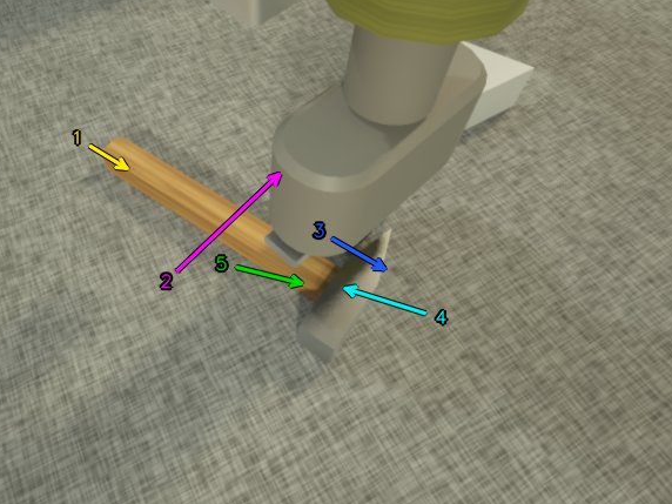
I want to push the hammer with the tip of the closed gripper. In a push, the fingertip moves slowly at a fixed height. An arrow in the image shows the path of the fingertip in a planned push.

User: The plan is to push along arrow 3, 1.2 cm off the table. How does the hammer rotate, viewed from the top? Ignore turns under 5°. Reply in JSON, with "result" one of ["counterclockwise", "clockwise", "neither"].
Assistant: {"result": "clockwise"}
